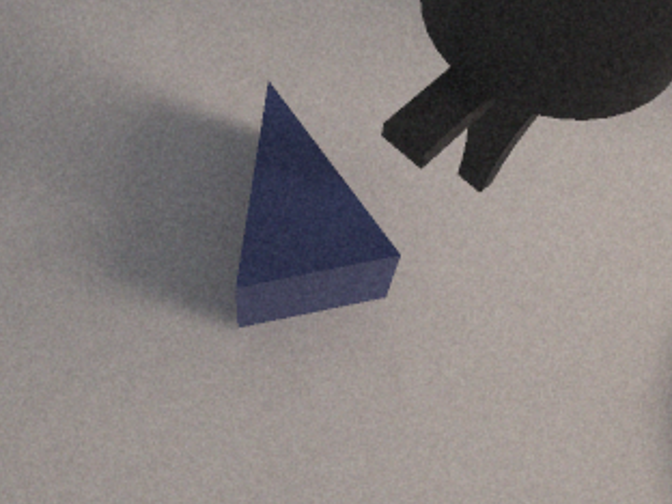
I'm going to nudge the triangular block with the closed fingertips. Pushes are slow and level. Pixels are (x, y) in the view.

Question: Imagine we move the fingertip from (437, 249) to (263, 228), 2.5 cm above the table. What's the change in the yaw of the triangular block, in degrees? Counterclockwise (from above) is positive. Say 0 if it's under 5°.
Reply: -42
